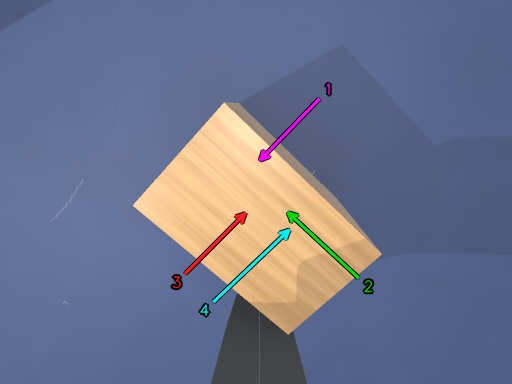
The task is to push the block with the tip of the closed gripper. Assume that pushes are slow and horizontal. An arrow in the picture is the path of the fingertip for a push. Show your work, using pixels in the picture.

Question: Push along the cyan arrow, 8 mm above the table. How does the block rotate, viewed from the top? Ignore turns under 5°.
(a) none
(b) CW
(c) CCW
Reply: Center of mass: [259, 200]
Path: [214, 301] to [288, 230]
Looking along the push, its line passes 25 mm right of the center of mass.
Pushing on the right turns it counterclockwise.
Answer: c
